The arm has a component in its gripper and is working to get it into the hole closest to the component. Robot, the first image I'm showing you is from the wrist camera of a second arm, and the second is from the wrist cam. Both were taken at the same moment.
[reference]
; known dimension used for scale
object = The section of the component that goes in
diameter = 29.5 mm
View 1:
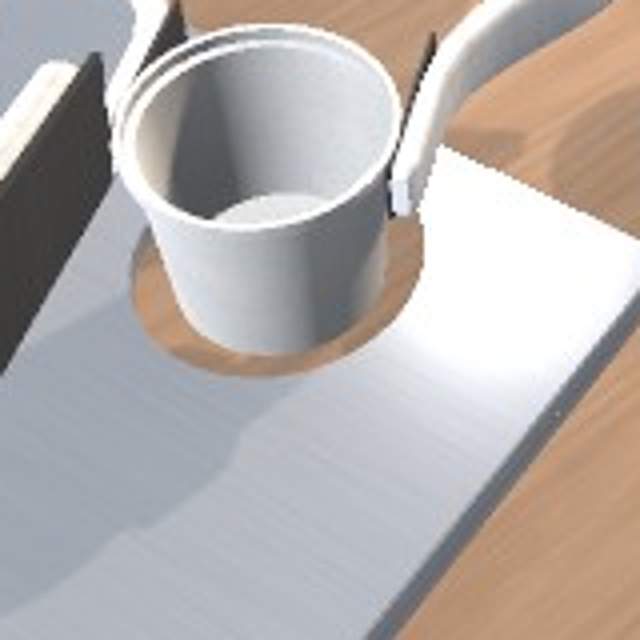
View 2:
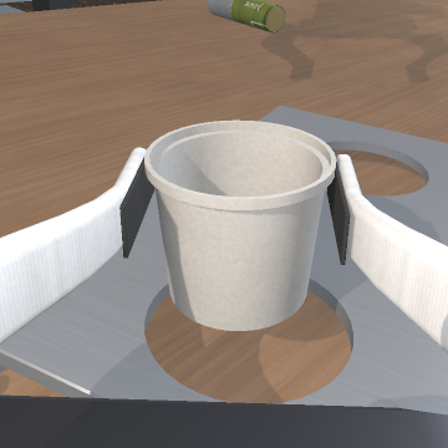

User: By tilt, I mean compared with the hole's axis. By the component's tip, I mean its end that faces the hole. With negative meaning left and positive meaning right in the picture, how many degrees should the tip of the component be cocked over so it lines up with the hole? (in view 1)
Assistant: 3°

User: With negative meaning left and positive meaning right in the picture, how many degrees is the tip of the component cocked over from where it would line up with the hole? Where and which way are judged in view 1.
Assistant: -3°

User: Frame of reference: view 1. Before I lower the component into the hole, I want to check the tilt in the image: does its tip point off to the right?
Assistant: No

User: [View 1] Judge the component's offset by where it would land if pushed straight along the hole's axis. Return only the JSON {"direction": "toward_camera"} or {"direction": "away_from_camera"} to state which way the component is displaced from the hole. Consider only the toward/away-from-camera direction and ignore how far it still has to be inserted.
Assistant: {"direction": "toward_camera"}

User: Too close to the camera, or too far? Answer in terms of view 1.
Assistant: Too close.

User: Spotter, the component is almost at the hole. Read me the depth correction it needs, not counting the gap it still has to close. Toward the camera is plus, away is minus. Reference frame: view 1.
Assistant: -6.8 mm
